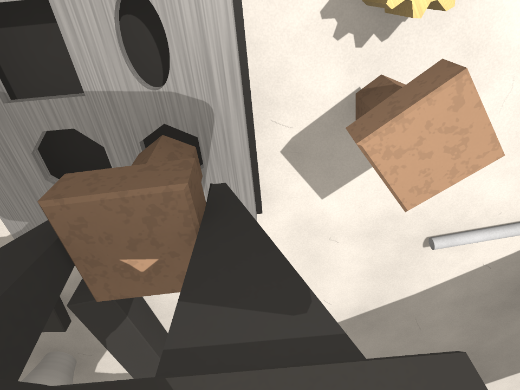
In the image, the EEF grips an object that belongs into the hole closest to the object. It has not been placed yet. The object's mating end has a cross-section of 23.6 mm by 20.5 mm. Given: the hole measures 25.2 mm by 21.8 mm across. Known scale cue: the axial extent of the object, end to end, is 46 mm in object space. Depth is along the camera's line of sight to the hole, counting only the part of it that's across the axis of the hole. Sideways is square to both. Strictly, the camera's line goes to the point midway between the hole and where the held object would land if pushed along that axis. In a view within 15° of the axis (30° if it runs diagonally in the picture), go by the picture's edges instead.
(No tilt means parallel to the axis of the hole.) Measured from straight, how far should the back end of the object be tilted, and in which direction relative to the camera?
2°, away from the camera
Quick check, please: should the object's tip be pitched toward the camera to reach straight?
Yes
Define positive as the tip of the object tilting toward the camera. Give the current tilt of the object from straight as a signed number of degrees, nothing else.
-2
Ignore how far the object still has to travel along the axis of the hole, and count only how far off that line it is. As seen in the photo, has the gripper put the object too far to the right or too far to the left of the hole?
It has put it too far to the right.
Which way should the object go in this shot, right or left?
It should go left.
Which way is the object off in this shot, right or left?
It's off to the right.
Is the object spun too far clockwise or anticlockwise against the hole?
anticlockwise
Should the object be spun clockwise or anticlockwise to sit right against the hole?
clockwise
